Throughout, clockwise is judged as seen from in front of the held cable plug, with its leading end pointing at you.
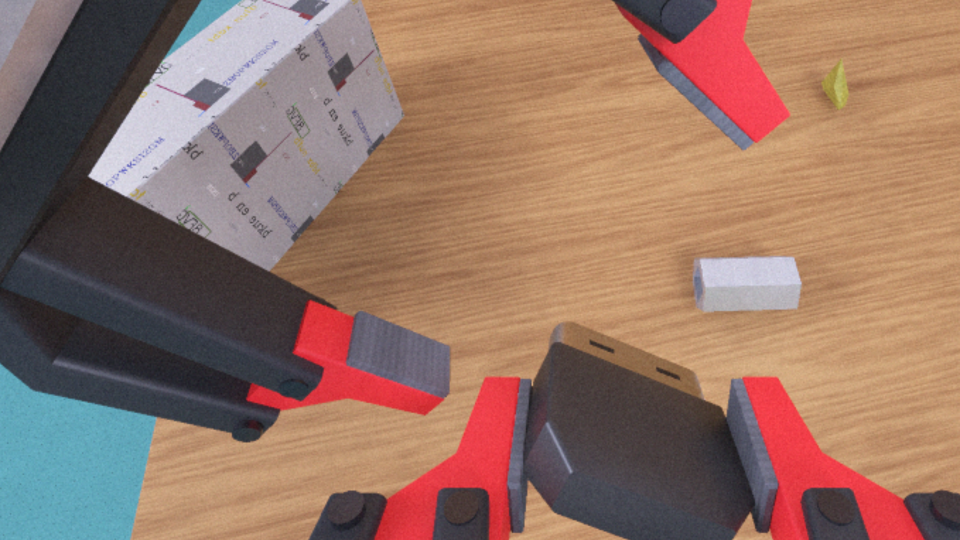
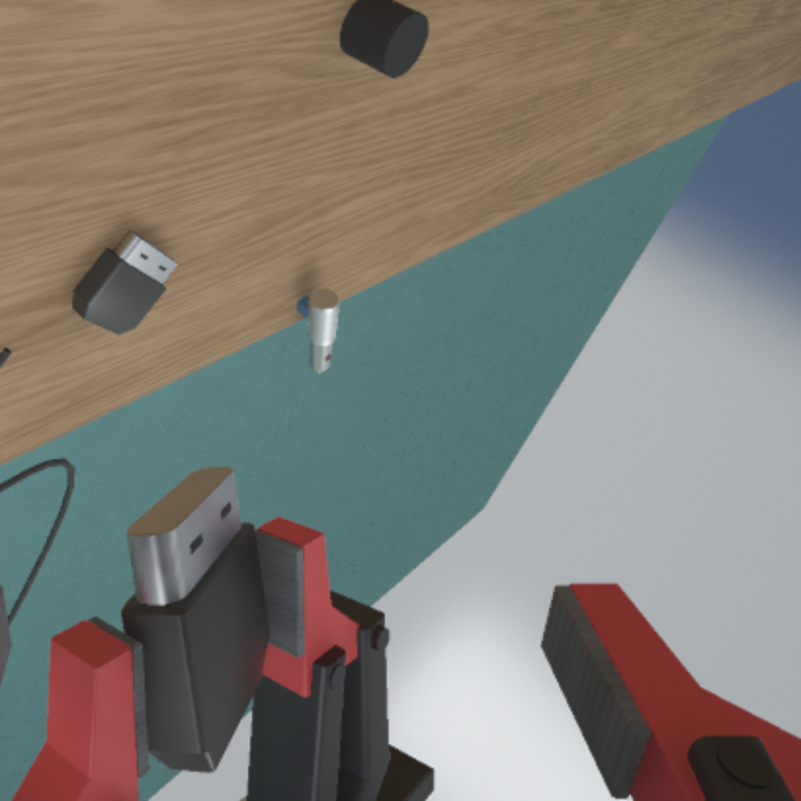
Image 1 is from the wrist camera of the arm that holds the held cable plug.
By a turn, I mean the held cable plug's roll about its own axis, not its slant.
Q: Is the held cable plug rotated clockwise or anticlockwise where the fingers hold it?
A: Anticlockwise
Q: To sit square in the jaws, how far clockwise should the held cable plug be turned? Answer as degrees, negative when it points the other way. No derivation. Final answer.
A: 25
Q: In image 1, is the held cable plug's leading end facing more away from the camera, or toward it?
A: Away
